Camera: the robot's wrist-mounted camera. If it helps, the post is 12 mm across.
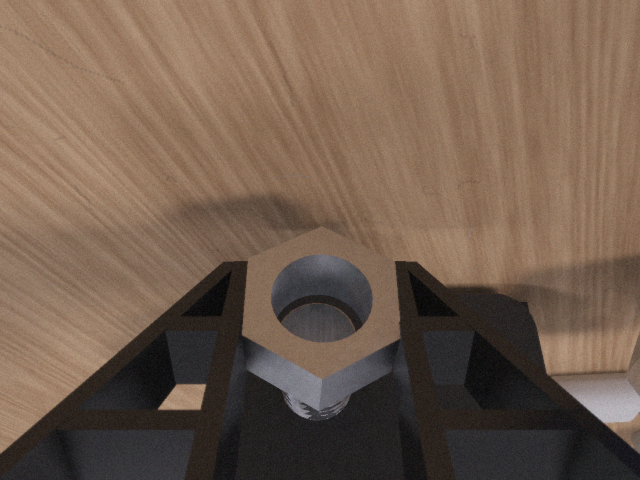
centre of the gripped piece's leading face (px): [318, 334]
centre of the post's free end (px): [316, 337]
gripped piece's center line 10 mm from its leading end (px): [321, 297]
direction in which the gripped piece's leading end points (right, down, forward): [-0.04, 0.59, 0.81]
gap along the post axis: 2.7 mm
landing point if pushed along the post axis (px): [318, 342]
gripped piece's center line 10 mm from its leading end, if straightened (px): [318, 299]
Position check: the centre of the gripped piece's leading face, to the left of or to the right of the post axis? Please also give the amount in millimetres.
0.3 mm right
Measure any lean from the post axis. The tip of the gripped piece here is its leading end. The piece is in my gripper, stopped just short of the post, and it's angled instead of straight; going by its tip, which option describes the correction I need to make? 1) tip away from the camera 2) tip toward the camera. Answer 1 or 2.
1
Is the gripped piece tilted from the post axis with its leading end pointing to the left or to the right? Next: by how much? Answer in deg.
2.4° left
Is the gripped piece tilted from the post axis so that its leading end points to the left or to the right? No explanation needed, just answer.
left
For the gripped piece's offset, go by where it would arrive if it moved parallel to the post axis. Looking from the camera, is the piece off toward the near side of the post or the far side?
Near side
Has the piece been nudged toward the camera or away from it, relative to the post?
Toward it
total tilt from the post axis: 2.9°
